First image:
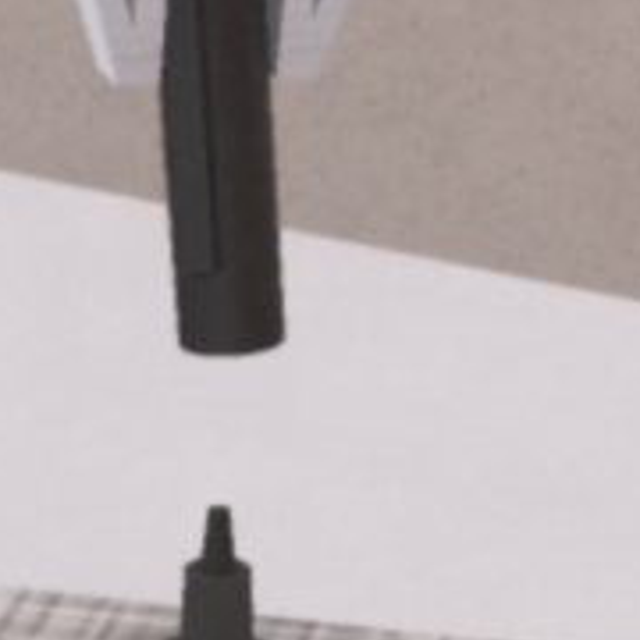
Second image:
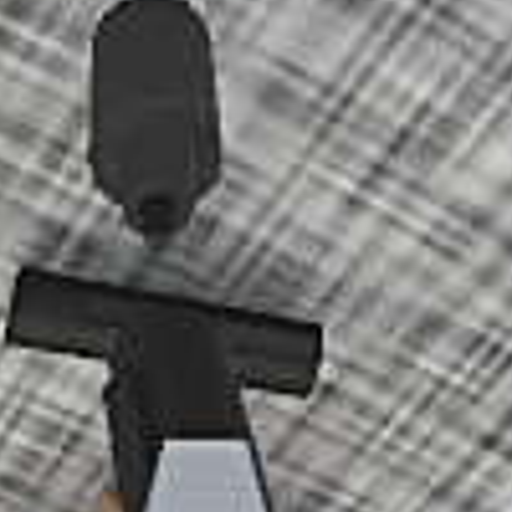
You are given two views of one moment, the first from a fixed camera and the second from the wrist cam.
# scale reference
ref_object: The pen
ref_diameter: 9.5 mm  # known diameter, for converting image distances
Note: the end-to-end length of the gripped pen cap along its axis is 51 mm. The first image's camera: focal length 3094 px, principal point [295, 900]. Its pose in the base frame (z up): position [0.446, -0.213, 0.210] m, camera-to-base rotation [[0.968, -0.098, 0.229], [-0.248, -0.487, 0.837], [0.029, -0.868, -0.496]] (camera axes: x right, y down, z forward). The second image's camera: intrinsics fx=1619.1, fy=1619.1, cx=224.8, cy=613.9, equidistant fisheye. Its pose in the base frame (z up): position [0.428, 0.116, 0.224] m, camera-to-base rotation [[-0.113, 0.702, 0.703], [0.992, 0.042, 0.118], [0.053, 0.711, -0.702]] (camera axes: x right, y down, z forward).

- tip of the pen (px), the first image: [219, 508]
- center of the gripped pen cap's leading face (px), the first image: [232, 342]
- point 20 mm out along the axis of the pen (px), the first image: [222, 351]
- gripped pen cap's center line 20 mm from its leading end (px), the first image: [220, 174]
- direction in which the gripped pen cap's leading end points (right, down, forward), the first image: [0.06, 0.90, 0.44]
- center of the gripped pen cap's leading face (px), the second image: [168, 359]
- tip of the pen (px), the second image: [159, 244]
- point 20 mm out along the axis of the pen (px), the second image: [163, 344]
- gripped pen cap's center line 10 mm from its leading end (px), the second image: [180, 412]
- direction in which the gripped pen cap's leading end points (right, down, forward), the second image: [-0.15, -0.66, 0.73]
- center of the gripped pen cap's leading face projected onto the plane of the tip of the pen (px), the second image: [163, 254]
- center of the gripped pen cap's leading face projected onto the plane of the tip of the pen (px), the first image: [229, 505]
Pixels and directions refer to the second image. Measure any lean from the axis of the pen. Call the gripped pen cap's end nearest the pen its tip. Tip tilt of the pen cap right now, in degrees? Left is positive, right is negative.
+5°
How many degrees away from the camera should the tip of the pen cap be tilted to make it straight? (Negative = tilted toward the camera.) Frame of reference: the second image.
-3°
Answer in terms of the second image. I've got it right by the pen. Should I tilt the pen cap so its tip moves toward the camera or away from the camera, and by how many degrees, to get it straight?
Tip toward the camera, 3°
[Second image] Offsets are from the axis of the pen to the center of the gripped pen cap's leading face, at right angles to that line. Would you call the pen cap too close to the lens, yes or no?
No
